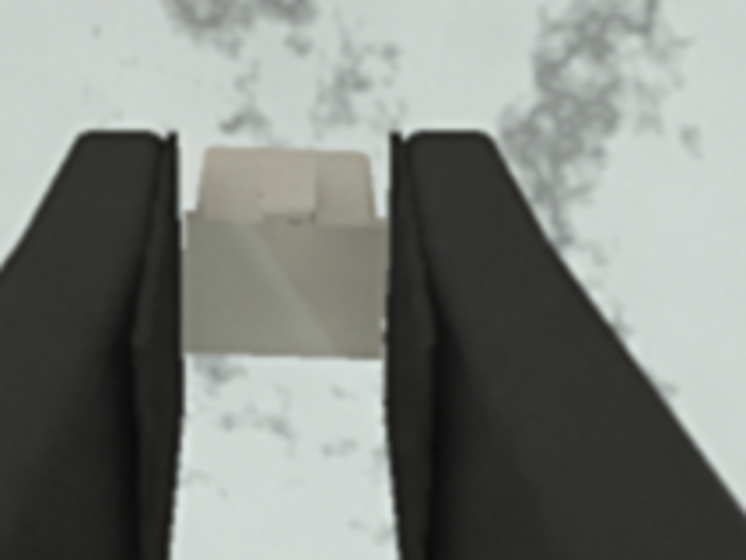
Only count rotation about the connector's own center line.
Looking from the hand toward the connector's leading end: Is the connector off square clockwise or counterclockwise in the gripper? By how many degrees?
2.3 degrees clockwise

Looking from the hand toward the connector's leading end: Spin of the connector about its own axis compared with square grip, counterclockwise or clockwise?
Clockwise
